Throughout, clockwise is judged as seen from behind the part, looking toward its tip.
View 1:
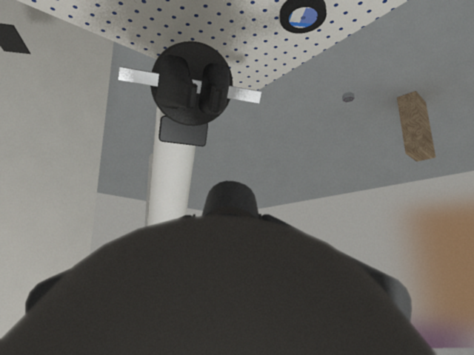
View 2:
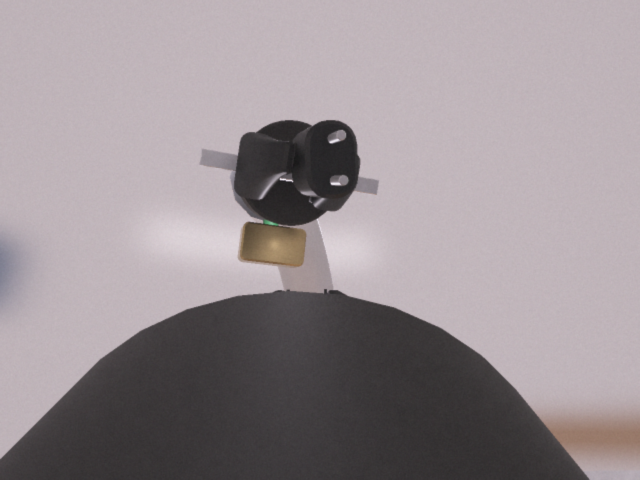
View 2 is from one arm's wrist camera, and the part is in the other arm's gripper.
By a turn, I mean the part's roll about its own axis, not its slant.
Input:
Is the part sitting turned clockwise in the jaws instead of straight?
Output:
yes
